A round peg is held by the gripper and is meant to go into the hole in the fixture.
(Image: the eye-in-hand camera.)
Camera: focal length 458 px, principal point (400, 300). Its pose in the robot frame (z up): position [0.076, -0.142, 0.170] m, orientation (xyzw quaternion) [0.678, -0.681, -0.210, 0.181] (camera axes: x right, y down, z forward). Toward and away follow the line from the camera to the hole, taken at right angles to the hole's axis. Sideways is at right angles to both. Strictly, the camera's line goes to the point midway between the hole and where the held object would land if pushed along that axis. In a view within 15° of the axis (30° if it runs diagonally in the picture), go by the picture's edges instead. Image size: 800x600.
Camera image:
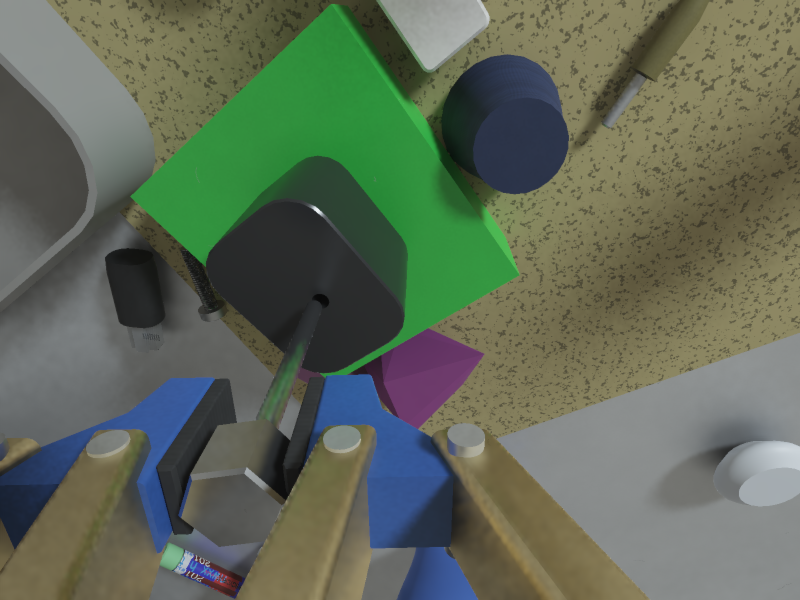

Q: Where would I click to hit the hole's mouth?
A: (320, 301)
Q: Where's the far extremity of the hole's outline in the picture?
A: (318, 308)
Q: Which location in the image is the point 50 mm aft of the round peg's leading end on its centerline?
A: (264, 430)
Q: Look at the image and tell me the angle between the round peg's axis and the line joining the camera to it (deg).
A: 24°
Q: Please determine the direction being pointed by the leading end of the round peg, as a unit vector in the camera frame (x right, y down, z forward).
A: [-0.02, -0.37, 0.93]
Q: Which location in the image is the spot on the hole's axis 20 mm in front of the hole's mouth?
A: (304, 348)
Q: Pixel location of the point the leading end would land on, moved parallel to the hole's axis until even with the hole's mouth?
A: (316, 301)
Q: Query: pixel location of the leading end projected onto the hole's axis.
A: (318, 307)
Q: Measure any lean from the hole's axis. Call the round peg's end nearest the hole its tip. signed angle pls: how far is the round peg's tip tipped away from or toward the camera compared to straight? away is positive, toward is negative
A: +11°
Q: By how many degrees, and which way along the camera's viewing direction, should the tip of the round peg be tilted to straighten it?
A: 11° toward the camera
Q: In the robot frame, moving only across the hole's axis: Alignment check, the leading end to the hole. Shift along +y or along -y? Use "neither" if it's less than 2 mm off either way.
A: neither
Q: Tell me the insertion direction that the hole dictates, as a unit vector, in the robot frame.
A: [0.00, 0.00, -1.00]
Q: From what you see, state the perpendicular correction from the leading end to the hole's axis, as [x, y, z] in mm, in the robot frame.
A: [0.0, -1.0, 0.0]
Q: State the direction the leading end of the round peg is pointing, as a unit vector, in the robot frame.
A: [-0.18, 0.06, -0.98]
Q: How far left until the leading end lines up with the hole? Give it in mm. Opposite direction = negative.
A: -1.0
